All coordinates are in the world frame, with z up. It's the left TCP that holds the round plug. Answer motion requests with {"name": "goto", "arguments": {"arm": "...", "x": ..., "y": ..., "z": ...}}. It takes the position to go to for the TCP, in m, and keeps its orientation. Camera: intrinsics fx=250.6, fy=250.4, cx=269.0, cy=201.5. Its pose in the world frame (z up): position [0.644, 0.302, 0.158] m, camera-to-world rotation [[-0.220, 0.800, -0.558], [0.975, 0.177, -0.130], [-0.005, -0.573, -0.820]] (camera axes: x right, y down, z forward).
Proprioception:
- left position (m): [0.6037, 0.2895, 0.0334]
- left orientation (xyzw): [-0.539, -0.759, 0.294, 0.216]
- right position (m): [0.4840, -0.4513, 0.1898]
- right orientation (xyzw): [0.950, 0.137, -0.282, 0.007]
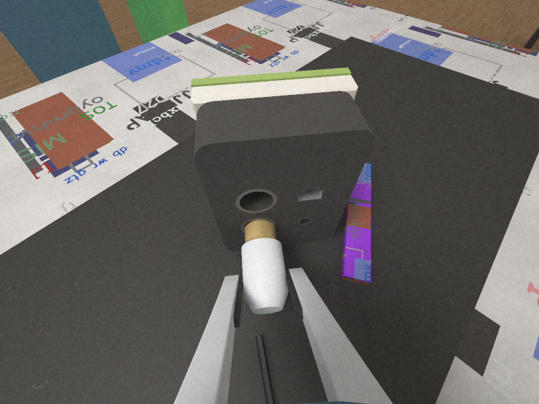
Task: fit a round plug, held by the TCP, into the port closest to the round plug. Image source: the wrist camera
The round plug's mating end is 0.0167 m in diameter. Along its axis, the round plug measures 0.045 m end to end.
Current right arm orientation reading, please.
[0.950, 0.137, -0.282, 0.007]
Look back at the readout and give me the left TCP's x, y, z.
[0.6037, 0.2895, 0.0334]
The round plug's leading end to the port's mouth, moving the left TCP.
{"name": "goto", "arguments": {"arm": "left", "x": 0.6020, "y": 0.2884, "z": 0.0273}}
